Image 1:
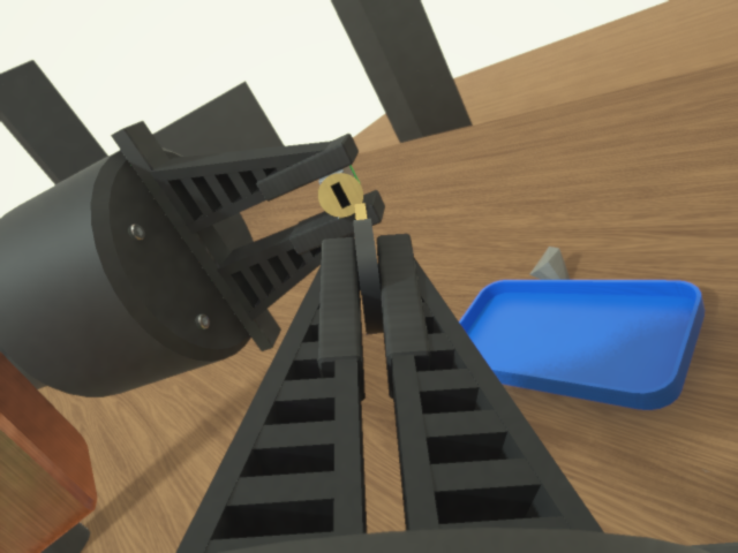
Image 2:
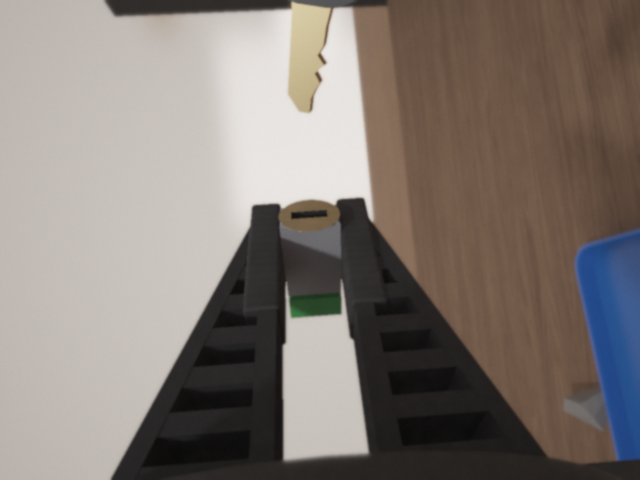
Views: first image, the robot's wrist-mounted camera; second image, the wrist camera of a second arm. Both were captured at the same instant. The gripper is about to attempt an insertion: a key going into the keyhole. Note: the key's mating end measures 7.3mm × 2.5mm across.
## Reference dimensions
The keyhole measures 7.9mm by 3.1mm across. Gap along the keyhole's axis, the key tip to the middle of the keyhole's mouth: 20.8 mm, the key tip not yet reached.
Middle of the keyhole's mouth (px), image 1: (340, 195)
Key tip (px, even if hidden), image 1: (360, 211)
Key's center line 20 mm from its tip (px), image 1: (365, 252)
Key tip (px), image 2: (305, 110)
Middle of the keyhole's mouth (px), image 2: (309, 214)
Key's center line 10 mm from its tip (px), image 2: (310, 58)
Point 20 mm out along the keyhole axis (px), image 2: (302, 125)
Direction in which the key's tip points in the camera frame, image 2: [-0.10, 0.81, 0.58]
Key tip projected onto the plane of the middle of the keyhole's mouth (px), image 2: (311, 201)
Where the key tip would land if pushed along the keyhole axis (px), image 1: (359, 189)
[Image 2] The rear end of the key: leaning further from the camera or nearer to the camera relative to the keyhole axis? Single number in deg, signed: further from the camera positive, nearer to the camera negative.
-1
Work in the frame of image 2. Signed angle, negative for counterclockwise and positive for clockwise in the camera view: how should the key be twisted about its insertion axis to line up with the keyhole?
-20°
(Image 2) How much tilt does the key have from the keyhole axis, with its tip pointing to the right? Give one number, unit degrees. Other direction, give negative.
-8
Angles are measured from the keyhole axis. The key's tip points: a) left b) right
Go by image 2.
a
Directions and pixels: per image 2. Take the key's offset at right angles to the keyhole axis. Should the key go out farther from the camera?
No
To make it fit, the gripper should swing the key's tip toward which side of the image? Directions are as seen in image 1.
Right
